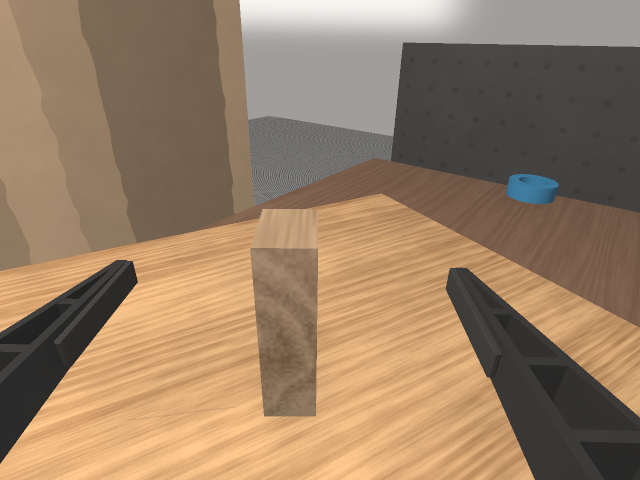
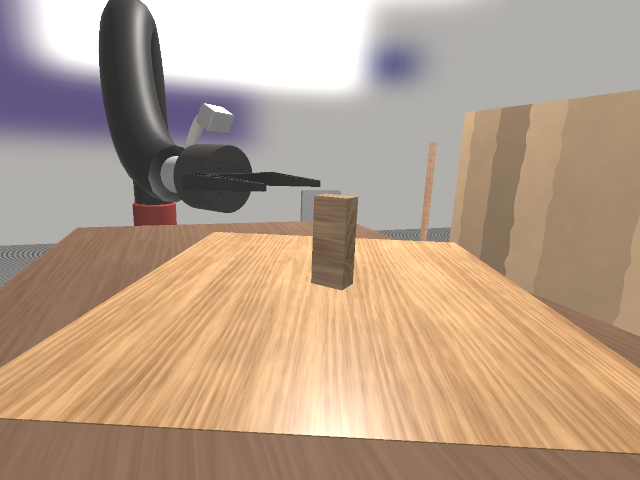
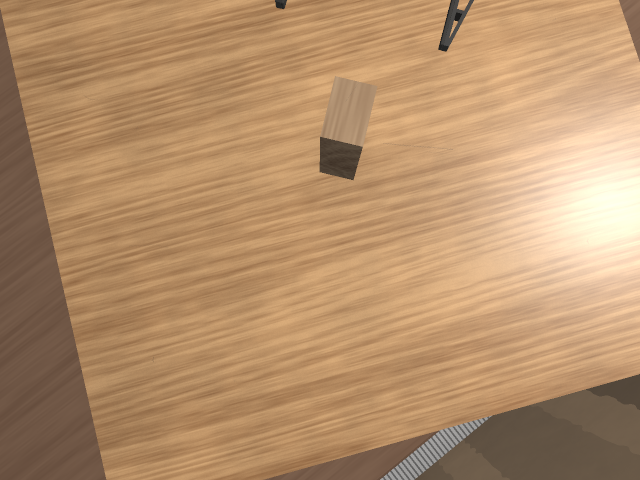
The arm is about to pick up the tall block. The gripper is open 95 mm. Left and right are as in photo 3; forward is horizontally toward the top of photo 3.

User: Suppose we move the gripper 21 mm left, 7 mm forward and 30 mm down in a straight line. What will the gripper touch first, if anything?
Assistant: Nothing
